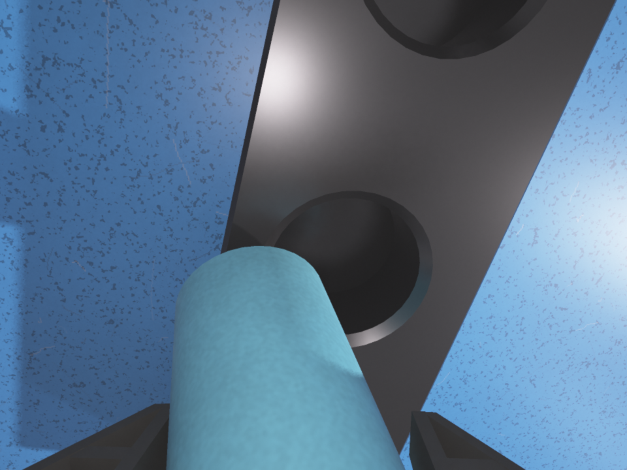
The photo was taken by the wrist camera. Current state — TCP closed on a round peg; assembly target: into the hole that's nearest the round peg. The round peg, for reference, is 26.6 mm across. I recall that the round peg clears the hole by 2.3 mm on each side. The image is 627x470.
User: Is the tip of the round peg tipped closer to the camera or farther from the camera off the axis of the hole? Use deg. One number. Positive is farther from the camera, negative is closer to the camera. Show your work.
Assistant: Tip at [251, 301]
20 mm back along its center line: [268, 391]
If it were straight, that would be at [244, 377]
The difference has a component of 19.7 px farther from the camera
At about 5.6 px/mm, that's 19.7 / 5.6 = 3.5 mm
Its tail end leans asin(3.5 / 20) = 10° that way, so its tip points closer to the camera
Answer: -10

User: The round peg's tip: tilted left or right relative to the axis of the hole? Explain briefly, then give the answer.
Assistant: Tip at [251, 301]
20 mm back along its center line: [268, 391]
If it were straight, that would be at [244, 377]
The difference has a component of 20.0 px right
At about 7.17 px/mm, that's 20.0 / 7.17 = 2.8 mm
Its tail end leans asin(2.8 / 20) = 8° that way, so its tip points left
Answer: Left

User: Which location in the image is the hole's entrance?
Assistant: [347, 276]

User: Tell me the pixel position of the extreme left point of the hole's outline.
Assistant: [269, 287]

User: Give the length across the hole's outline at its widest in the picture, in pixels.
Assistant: 156 px

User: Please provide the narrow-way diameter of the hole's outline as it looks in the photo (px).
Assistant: 136 px

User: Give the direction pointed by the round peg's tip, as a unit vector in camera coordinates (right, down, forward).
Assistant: [-0.25, -0.51, 0.82]

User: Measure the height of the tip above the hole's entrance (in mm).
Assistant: 4.9 mm

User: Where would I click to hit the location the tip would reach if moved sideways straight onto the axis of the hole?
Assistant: [351, 288]

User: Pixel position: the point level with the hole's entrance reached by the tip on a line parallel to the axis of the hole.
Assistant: [252, 288]
